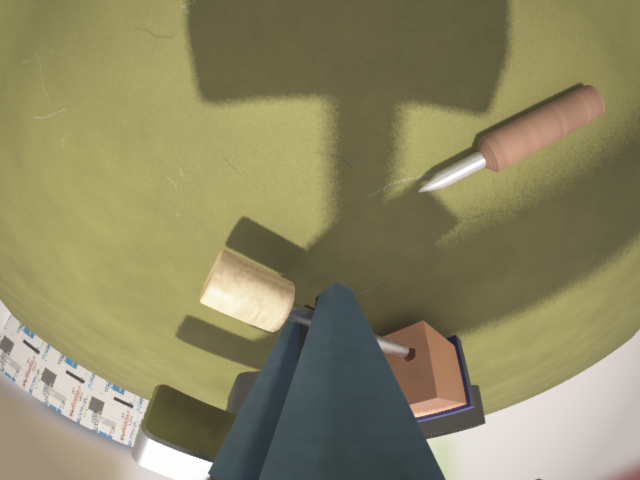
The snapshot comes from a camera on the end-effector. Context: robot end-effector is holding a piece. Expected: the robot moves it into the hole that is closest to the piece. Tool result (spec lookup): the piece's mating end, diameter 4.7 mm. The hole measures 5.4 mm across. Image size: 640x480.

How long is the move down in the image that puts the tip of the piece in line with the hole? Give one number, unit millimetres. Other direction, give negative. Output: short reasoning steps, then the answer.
Tip at [404, 351], hole at [409, 354]
Gap along the axis ≈ 3.8 mm
Pushed straight in, it lands at [409, 353]
Its miss has a component of 0.3 px up in the image
Scale that way ≈ 2.68 px/mm
Offset = 0.3 / 2.68 = 0.1 mm
=> 0.1

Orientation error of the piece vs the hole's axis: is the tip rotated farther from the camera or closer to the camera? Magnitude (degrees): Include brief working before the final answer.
Tip at [404, 351]
50 mm back along its center line: [282, 307]
If it were straight, that would be at [303, 292]
The difference has a component of 12.9 px farther from the camera
At about 2.09 px/mm, that's 12.9 / 2.09 = 6.2 mm
Its back end leans asin(6.2 / 50) = 7° that way, so its tip points closer to the camera
=> closer, 7 deg

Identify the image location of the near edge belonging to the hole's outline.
[414, 356]

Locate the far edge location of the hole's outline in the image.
[403, 351]

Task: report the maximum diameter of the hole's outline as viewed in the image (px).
14 px

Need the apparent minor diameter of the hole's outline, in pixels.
12 px

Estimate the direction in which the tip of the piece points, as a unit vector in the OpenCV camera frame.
[0.80, 0.46, 0.38]
